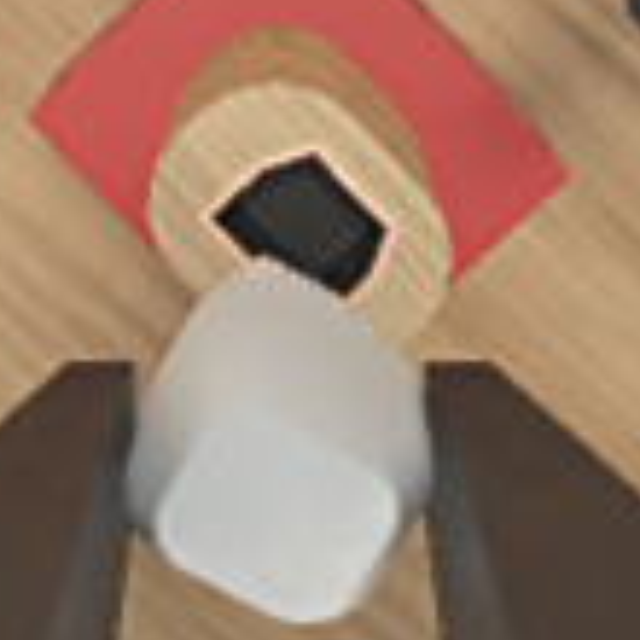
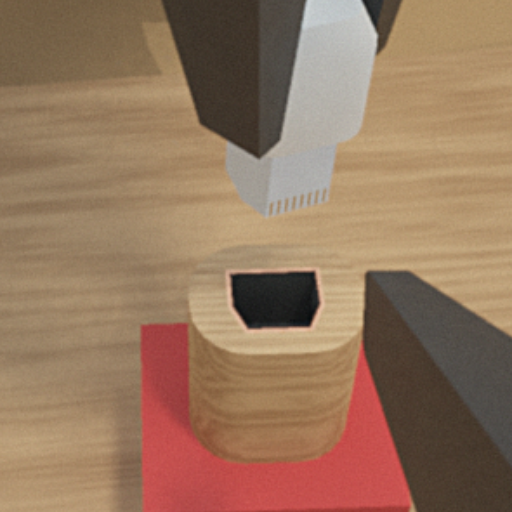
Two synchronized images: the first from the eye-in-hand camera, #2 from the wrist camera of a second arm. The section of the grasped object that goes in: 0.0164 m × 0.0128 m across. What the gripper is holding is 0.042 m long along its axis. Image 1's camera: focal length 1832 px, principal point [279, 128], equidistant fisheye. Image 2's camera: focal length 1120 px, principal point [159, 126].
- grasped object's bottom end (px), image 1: [284, 341]
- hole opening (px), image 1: [307, 231]
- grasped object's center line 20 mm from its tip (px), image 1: [281, 414]
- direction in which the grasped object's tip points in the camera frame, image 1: [0.02, -0.19, 0.98]
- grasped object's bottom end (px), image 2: [281, 184]
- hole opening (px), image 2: [275, 299]
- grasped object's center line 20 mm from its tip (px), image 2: [291, 102]
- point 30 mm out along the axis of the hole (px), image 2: [284, 196]
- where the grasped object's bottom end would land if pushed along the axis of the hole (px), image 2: [273, 285]
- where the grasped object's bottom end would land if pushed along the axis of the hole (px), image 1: [285, 253]
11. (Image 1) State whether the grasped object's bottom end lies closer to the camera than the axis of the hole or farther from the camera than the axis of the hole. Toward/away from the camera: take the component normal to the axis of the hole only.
farther
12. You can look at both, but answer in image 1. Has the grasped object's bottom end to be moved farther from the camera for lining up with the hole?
no
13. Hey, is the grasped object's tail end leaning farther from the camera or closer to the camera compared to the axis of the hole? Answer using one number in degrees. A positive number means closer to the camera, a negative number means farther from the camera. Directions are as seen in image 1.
1
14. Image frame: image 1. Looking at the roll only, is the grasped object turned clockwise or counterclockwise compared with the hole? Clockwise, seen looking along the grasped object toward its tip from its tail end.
counterclockwise
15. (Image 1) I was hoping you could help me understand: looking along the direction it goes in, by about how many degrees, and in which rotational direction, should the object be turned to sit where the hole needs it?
17° clockwise
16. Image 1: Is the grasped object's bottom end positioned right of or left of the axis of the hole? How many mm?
2 mm left
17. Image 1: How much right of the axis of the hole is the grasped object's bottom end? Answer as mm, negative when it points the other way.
-2
